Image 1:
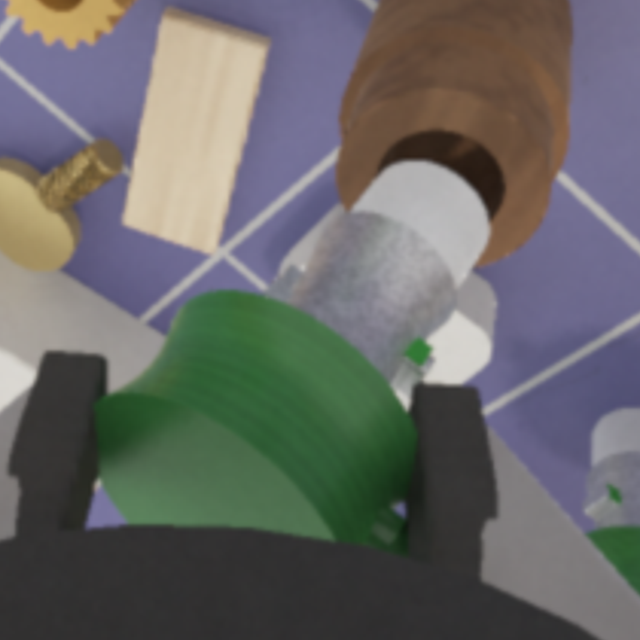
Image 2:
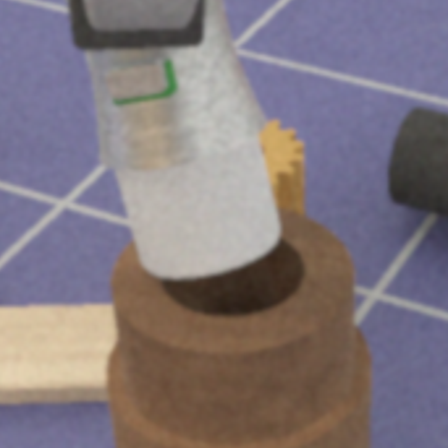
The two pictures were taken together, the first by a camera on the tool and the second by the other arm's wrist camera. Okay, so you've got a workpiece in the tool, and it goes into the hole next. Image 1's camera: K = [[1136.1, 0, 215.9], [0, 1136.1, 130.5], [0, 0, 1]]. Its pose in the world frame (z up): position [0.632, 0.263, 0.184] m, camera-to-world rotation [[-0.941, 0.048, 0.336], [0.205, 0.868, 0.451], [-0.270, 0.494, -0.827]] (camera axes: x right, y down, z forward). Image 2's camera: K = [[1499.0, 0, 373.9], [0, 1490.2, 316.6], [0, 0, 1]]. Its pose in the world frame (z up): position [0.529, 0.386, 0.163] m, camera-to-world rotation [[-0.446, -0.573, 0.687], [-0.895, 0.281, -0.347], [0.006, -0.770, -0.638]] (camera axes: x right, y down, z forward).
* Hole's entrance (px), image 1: [440, 184]
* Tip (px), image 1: [432, 210]
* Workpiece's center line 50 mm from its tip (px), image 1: [214, 505]
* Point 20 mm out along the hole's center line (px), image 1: [421, 279]
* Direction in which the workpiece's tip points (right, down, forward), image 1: [0.55, -0.53, 0.64]
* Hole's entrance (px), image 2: [232, 271]
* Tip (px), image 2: [212, 249]
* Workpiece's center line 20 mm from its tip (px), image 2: [167, 77]
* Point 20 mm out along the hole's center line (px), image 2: [222, 119]
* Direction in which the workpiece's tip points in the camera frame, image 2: [0.19, 0.90, 0.40]
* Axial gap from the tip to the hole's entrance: 3.0 mm
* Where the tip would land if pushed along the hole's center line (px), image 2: [214, 271]
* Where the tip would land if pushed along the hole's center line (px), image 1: [434, 197]

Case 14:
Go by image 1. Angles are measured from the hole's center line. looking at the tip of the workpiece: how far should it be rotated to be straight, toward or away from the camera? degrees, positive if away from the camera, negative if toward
+9.0°

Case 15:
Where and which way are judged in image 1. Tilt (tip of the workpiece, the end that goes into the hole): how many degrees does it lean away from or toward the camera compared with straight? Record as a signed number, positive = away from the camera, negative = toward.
-9.0°

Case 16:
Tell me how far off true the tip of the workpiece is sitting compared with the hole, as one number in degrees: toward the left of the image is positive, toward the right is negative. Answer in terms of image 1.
-17.2°

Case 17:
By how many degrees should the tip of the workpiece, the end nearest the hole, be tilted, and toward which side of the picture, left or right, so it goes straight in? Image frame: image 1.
17.2° to the left

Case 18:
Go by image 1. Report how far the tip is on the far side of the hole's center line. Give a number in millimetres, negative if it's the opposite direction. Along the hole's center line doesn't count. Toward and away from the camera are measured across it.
2.1
